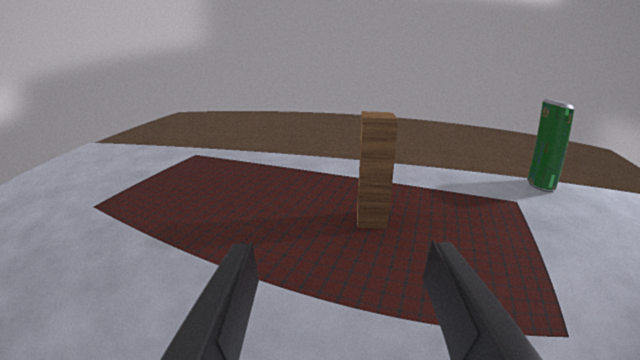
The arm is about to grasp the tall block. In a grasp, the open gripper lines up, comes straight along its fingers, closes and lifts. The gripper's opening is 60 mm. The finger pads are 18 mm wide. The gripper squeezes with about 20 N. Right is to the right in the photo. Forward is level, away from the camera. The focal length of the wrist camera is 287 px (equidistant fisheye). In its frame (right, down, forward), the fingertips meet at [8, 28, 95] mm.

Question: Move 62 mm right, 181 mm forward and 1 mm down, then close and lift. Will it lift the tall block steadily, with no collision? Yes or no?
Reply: No

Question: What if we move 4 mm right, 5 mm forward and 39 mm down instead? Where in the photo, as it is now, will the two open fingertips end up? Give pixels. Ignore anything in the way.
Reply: [280, 320] and [414, 317]

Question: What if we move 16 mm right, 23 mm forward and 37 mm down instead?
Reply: [307, 290] and [428, 286]

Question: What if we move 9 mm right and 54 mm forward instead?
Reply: [294, 192] and [410, 192]

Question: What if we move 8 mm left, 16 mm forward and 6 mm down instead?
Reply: [246, 247] and [393, 247]
